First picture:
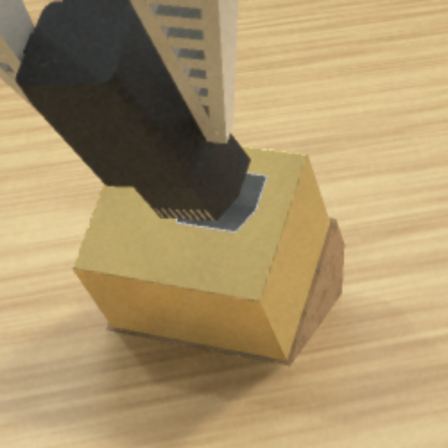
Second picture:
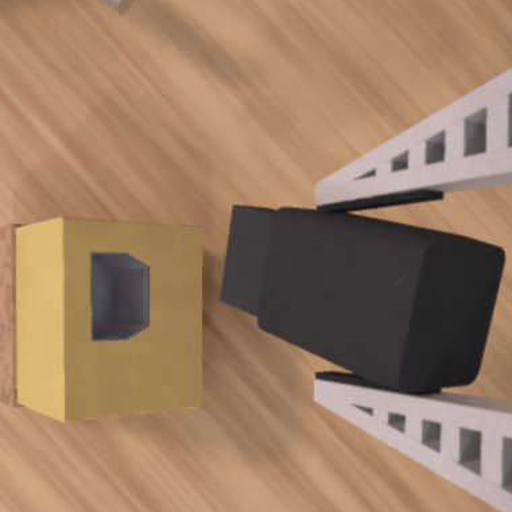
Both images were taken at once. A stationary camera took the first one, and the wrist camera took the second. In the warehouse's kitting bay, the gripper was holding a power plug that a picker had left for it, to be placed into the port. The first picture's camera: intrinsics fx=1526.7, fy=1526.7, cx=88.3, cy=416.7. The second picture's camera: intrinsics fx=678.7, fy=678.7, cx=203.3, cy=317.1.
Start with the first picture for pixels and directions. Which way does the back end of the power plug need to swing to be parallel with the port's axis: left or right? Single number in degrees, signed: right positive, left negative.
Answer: 10
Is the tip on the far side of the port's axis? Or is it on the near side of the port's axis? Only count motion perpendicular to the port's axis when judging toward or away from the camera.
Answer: near side
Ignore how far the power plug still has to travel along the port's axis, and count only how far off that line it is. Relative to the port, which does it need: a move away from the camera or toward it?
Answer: away
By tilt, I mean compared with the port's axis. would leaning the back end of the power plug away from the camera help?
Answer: no
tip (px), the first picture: [200, 189]
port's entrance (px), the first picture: [215, 198]
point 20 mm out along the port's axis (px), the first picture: [193, 149]
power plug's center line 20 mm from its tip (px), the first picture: [151, 131]
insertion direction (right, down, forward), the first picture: [0.30, 0.36, 0.88]
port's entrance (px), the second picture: [120, 296]
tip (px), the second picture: [253, 254]
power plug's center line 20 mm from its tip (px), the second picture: [322, 276]
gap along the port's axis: 30 mm
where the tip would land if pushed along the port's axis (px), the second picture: [174, 260]
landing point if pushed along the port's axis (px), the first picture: [233, 261]
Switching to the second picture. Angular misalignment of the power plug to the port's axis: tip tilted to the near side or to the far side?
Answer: far side
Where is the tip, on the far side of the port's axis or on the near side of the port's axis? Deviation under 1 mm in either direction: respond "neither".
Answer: far side
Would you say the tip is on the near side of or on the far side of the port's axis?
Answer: far side
